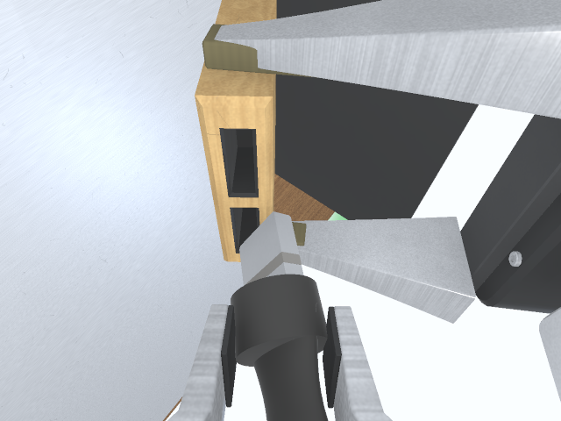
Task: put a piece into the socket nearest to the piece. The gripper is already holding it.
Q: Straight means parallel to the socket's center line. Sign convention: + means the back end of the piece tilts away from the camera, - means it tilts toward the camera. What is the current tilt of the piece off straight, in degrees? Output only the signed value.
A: +5
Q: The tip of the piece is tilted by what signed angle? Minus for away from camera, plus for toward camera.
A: +5°
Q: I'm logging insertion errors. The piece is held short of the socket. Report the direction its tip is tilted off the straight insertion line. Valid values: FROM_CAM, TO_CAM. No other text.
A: TO_CAM
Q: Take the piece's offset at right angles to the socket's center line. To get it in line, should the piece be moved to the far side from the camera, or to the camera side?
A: To the far side from the camera, 3.4 mm.
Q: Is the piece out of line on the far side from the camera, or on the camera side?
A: On the camera side, 3.4 mm.
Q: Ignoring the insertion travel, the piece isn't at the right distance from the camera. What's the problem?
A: It's too close to the camera.
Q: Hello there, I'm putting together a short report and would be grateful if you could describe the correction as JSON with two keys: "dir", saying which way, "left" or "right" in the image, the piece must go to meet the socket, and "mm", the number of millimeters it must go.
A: {"dir": "left", "mm": 5.5}
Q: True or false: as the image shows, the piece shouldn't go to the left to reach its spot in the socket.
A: False
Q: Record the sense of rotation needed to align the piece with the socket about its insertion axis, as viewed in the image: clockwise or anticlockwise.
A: anticlockwise
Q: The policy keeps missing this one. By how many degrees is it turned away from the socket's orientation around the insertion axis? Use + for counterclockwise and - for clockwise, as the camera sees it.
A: -32°
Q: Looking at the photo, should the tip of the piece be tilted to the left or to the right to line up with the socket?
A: To the right.
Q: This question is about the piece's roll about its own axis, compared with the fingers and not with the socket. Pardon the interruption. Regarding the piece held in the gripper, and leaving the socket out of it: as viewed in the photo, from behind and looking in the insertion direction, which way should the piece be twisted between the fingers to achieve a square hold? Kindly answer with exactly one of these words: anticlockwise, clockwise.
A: anticlockwise
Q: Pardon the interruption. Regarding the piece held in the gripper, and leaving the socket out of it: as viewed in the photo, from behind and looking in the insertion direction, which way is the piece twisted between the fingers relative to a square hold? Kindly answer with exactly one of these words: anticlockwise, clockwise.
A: clockwise
